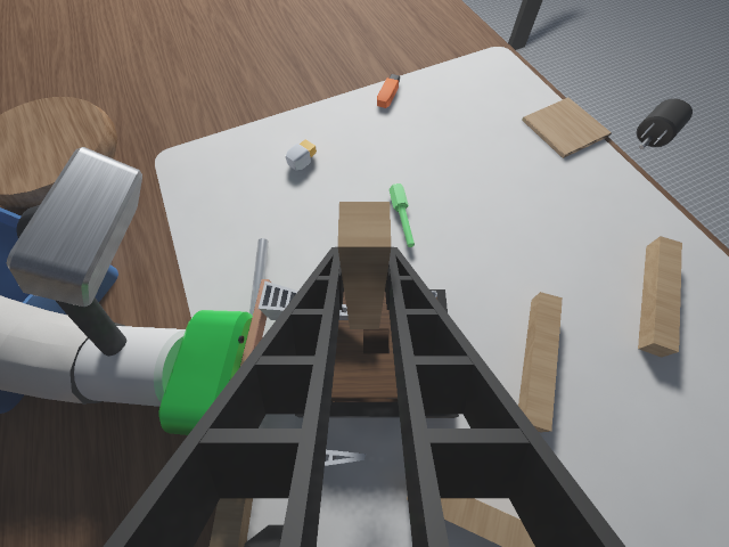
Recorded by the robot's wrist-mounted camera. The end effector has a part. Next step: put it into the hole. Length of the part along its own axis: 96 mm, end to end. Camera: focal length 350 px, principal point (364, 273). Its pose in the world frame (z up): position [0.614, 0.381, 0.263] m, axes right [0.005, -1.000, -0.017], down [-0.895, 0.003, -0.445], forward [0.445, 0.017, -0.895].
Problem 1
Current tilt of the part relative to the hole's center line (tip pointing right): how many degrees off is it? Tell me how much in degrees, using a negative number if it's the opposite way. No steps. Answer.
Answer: -1
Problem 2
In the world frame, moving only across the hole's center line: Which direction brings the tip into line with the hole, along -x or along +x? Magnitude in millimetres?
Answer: -x, 4 mm
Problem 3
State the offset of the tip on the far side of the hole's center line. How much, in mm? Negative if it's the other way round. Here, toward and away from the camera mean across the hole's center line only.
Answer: 4
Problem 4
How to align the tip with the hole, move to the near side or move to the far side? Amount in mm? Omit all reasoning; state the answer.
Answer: near side, 4 mm
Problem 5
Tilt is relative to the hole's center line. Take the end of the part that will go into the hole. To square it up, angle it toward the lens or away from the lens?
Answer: Toward the lens
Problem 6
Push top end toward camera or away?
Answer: away
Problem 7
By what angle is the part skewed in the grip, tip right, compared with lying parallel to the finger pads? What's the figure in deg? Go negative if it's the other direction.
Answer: 0
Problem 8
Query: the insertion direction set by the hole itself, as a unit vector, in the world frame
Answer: [0.00, 0.00, -1.00]
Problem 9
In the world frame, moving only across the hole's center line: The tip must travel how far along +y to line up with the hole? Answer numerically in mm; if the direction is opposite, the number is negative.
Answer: -7
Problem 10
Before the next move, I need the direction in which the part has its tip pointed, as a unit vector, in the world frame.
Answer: [0.04, 0.02, -1.00]
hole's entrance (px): (376, 341)
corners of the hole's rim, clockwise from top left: (363, 328), (388, 328), (389, 354), (363, 354)
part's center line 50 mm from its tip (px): (364, 280)
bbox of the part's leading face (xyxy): [349, 301, 379, 329]
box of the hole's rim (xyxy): [363, 328, 389, 354]
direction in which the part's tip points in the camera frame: [0.00, 0.41, 0.91]
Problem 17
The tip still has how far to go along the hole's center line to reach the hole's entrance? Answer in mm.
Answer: Hard to tell from this far: roughly 36 to 61 mm. A closer look would settle it.
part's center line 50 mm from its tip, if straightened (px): (362, 276)
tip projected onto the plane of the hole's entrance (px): (365, 334)
